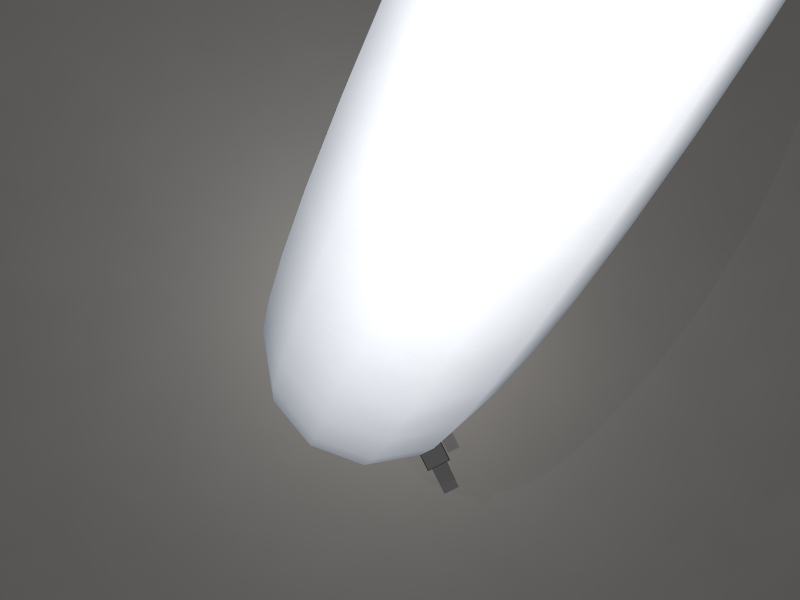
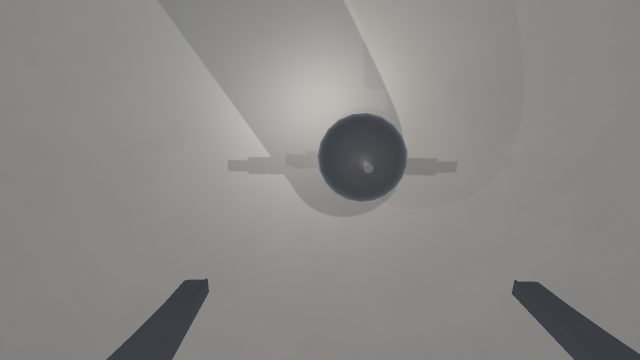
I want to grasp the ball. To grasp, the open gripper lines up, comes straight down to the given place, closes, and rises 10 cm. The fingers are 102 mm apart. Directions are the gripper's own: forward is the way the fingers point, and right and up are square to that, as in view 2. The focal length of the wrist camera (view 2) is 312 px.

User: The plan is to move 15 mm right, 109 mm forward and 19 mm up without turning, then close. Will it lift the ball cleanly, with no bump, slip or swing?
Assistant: Yes.

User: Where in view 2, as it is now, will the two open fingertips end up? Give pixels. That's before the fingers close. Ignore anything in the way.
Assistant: (285, 159) and (441, 160)

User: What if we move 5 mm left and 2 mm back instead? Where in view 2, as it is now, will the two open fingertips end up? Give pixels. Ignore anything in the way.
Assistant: (192, 288) and (502, 290)

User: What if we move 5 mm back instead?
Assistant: (202, 295) and (522, 296)

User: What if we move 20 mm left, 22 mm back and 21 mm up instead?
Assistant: (88, 266) and (499, 268)

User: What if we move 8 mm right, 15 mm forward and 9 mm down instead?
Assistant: (244, 282) and (505, 283)
